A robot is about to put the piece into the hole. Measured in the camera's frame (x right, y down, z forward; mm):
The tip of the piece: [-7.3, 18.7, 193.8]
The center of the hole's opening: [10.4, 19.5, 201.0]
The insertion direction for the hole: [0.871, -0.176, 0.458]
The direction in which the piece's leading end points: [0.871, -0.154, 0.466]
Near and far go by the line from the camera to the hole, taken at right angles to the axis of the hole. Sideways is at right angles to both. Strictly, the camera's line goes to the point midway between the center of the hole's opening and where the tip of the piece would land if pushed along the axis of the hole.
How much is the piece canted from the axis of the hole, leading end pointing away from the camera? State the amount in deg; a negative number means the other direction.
1
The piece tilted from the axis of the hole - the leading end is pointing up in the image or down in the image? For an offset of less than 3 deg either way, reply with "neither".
neither
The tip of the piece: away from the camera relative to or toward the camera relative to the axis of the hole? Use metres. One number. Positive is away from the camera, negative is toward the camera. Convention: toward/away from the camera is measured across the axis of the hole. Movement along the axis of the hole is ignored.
0.0010
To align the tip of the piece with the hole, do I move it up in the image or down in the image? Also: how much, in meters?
Down, 0.0045 m
